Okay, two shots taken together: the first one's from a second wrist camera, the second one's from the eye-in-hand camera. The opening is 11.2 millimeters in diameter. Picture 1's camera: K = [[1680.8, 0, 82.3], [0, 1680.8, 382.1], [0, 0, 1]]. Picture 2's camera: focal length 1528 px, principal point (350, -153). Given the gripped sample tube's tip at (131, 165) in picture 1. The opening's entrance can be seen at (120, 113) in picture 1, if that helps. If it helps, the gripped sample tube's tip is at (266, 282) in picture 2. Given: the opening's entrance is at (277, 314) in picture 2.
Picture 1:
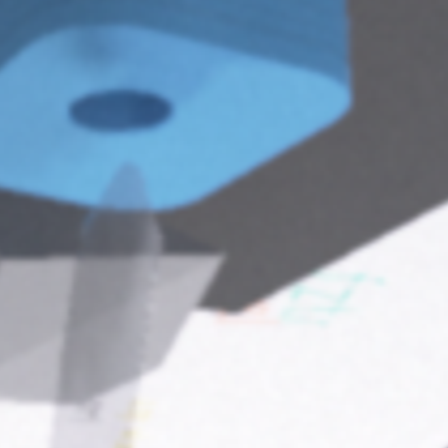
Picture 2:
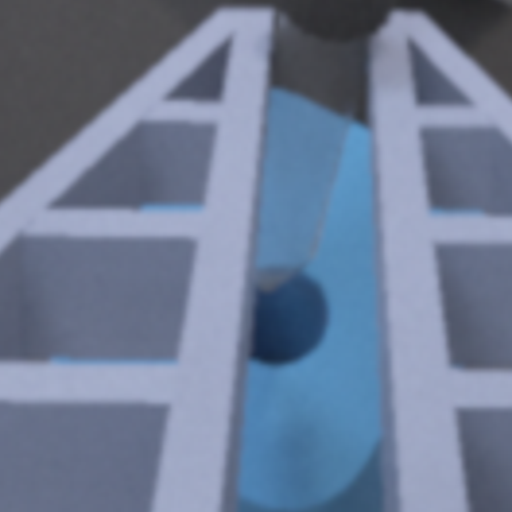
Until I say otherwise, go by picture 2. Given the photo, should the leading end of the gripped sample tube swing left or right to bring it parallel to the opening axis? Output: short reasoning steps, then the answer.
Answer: Leading end at (266, 282)
30 mm back along its center line: (311, 91)
If it were straight, that would be at (261, 118)
The difference has a component of 51.1 px right
At about 11.05 px/mm, that's 51.1 / 11.05 = 4.6 mm
Its tail end leans asin(4.6 / 30) = 9° that way, so its leading end points left
Answer: right
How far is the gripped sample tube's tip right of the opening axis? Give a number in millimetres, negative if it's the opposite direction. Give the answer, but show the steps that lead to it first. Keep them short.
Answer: Leading end at (266, 282), opening at (277, 314)
Gap along the axis ≈ 5.7 mm
Pushed straight in, it lands at (266, 308)
Its miss has a component of 10.0 px left
Scale that way ≈ 9.42 px/mm
Offset = 10.0 / 9.42 = 1.1 mm
Answer: -1.1
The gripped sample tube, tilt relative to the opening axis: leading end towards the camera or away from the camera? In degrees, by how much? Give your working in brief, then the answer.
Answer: If it were straight, the gripped sample tube would be seen about 28° from end-on
It's seen about 35° from end-on
Its tail end leans 35 - 28 = 7° away from the camera, so its leading end points towards the camera
Answer: towards, 7°
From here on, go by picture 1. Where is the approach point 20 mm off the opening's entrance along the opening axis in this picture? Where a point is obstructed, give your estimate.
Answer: (121, 293)
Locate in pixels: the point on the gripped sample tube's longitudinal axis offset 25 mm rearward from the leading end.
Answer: (96, 398)
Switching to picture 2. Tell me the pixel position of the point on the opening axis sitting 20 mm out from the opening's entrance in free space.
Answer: (275, 216)
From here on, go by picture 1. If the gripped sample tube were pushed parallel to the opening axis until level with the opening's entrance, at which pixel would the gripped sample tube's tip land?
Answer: (130, 115)
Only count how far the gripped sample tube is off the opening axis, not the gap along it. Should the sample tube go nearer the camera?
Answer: Yes
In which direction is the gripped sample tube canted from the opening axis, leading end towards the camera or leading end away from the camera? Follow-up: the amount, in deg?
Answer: towards, 6°
